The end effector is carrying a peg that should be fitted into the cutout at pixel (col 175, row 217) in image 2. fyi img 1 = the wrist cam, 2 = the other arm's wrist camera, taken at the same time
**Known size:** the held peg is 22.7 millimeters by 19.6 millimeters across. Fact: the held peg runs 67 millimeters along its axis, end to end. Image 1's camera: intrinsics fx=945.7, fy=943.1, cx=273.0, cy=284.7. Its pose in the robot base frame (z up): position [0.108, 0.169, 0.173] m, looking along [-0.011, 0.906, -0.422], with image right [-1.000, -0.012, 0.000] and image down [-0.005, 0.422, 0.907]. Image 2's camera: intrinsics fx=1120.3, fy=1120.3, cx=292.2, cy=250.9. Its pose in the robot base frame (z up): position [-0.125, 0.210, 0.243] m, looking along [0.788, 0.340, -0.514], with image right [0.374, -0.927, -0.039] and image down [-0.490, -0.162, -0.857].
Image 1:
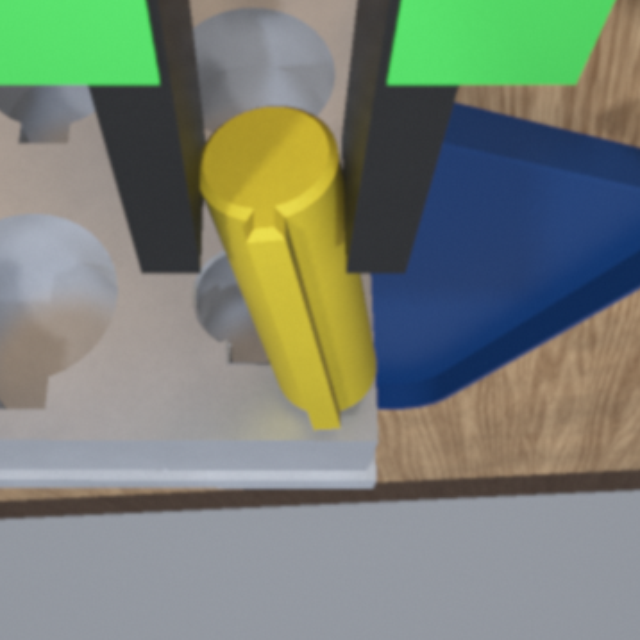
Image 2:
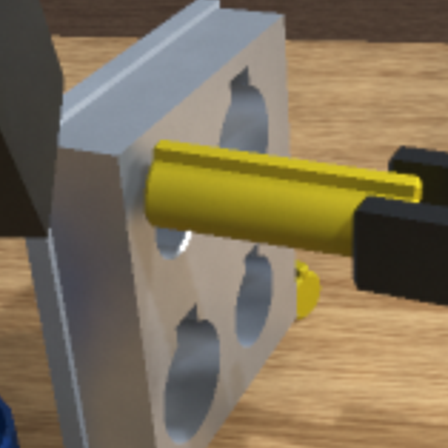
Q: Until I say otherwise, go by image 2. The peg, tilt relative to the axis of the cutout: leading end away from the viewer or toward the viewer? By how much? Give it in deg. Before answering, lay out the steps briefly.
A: If it were straight, the peg would be seen about 63° from end-on
It's seen about 75° from end-on
Its tail end leans 75 - 63 = 12° away from the viewer, so its leading end points toward the viewer
Answer: 12° toward
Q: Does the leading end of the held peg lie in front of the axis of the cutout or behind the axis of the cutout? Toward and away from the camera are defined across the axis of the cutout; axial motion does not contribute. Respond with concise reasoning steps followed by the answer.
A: Image 2: leading end at [154, 188], cutout at [175, 217]
Image 1: leading end at [326, 369], cutout at [250, 295]
Let g be the gap along the axis, d the offset away from image 2's camera, and s the offset downward in image 2
s ≈ -6.7 mm
In image 2 it looks -6.6 mm out along the axis: 0.9 g + 0.44 d + 0.01 s = -6.6
In image 1 it looks 14.5 mm across the axis (right is positive): -0.83 d + 0.55 s = 14.5
Solving: g = 3.5 mm, d = -21.9 mm
Answer: in front
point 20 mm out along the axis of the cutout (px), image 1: [249, 251]
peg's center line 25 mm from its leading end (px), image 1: [308, 307]
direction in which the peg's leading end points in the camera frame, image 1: [0.17, 0.50, 0.85]
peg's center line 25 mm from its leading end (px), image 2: [249, 202]
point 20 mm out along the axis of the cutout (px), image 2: [242, 228]
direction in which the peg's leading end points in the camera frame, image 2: [-0.98, -0.15, 0.14]
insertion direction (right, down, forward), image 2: [-0.93, -0.16, 0.34]
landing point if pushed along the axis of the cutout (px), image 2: [142, 186]
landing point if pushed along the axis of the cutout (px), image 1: [325, 375]
